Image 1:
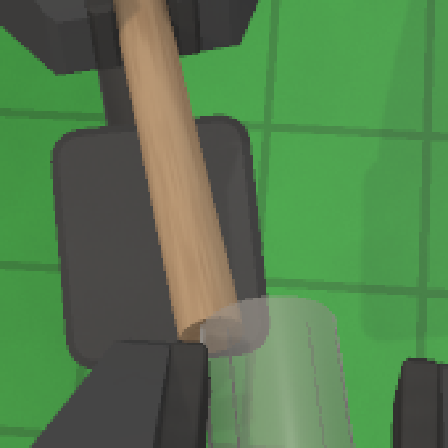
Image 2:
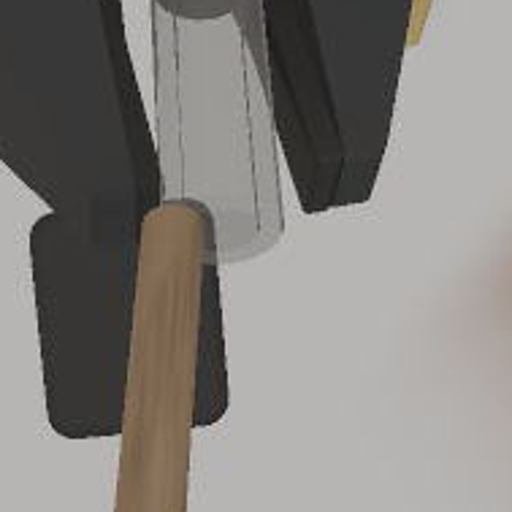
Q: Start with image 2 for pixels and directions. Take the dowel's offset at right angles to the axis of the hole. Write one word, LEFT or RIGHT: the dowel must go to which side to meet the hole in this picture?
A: RIGHT

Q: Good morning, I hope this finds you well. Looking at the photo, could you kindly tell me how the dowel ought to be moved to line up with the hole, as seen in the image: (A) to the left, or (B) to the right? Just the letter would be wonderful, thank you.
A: B

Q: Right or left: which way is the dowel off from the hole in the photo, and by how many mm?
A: Left, 3.8 mm

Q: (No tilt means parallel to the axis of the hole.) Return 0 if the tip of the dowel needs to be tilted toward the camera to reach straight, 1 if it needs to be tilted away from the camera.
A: 0

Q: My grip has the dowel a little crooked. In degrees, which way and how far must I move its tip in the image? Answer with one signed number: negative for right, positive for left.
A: 6°

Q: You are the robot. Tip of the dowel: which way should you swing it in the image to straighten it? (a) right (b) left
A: b

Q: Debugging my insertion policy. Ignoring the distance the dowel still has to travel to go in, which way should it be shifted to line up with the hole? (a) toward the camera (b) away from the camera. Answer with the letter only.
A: b

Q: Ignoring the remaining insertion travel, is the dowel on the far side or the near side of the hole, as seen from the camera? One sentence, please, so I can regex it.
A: It is on the near side.
